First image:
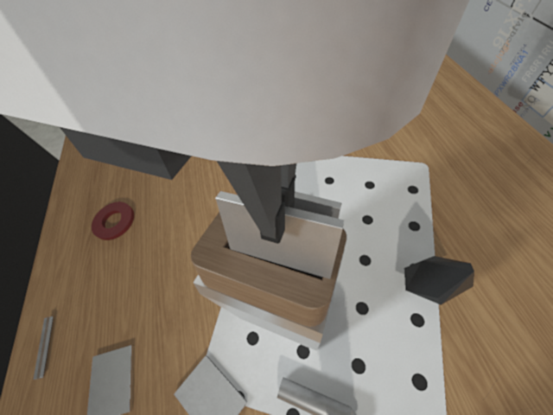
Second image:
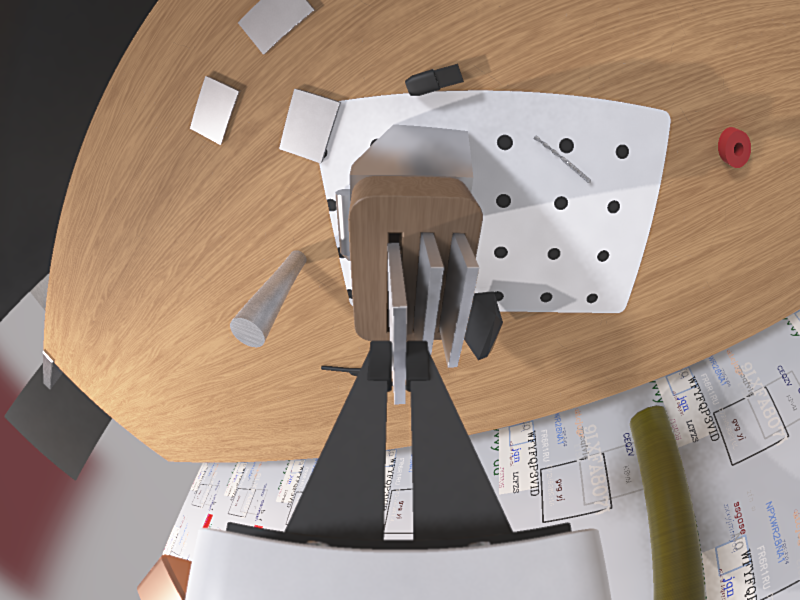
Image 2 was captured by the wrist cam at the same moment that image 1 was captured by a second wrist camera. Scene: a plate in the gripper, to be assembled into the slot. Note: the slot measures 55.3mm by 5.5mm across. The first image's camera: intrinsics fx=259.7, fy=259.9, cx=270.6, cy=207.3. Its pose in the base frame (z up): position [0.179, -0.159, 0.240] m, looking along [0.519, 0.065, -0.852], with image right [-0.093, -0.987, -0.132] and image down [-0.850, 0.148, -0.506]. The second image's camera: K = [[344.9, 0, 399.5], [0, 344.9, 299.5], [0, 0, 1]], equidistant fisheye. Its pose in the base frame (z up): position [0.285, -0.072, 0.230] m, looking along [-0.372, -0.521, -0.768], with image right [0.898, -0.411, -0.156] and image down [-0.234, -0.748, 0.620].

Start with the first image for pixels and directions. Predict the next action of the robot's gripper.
Roll the plate 2 degrees clockwise, as seen from its back end. Move the plate 4 mm to the left and 2 mm further from the camera. Then slide it straight in.
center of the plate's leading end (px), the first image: x=279, y=259
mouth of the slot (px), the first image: x=272, y=257
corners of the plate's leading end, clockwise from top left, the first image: x=234, y=242, x=331, y=271, x=330, y=279, x=230, y=249
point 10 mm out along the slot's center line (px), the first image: x=271, y=247
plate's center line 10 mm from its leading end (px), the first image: x=278, y=249
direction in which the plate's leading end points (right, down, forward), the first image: [0.05, 0.68, 0.73]
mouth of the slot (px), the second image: x=393, y=288
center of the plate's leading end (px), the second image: x=393, y=295
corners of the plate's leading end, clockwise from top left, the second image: x=387, y=243, x=398, y=242, x=399, y=337, x=390, y=338
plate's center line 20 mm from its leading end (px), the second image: x=396, y=326
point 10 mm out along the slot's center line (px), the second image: x=395, y=302
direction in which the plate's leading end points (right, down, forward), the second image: [-0.07, -0.63, 0.77]
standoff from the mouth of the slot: 0 mm
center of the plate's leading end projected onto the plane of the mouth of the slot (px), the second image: x=393, y=295
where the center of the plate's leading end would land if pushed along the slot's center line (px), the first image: x=279, y=260

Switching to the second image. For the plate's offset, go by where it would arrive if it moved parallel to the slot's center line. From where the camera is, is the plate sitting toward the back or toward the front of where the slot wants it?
back
